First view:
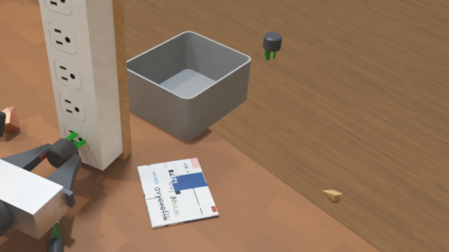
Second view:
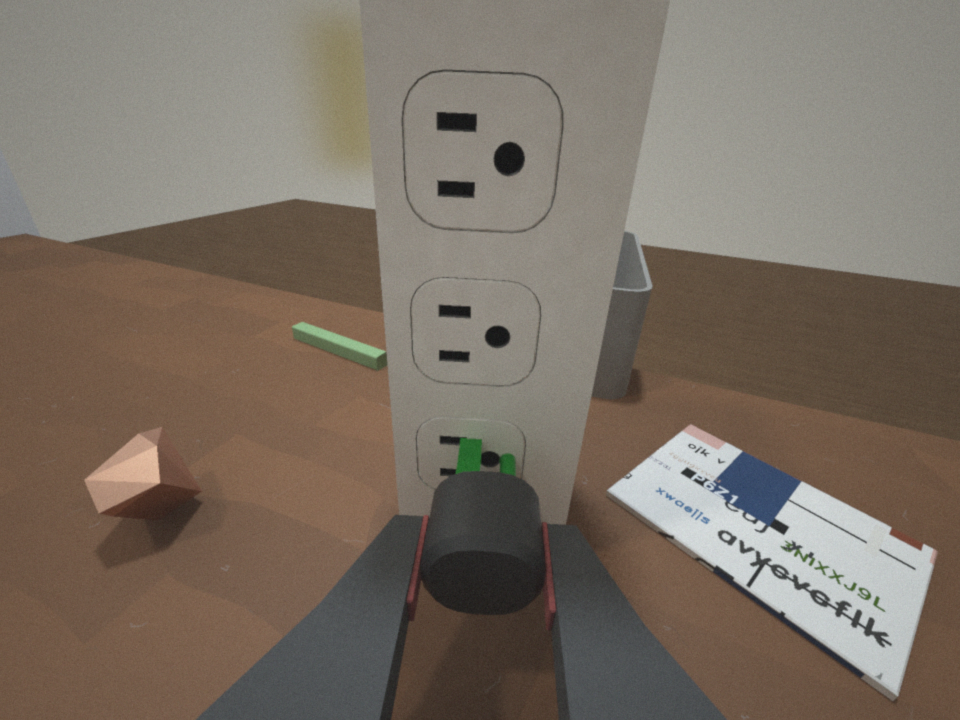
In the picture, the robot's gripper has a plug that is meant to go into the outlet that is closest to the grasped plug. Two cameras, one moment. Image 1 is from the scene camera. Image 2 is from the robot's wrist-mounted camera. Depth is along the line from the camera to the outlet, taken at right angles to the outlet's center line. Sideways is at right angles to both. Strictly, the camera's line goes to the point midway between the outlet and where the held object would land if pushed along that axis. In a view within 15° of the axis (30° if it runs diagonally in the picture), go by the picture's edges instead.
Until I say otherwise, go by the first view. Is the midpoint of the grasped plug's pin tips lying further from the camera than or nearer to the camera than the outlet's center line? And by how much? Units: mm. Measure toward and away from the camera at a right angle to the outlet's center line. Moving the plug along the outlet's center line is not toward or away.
4.3 mm nearer
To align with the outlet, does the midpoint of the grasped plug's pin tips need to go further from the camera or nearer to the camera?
Further
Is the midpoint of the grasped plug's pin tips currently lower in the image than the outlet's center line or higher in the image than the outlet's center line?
Lower
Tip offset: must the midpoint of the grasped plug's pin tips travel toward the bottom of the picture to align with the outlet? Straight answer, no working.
No
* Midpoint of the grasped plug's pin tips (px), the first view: (80, 139)
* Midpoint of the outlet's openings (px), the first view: (76, 138)
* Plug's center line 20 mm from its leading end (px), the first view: (68, 149)
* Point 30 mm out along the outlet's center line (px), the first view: (58, 153)
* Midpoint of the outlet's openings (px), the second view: (470, 458)
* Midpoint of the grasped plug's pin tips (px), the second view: (488, 457)
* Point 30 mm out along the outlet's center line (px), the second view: (461, 543)
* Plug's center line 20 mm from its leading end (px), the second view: (485, 509)
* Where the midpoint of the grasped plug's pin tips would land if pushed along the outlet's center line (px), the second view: (488, 456)
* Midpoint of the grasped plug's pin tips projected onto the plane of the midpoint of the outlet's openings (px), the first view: (80, 139)
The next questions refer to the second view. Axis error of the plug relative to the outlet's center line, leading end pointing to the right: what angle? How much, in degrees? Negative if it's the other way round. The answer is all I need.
0
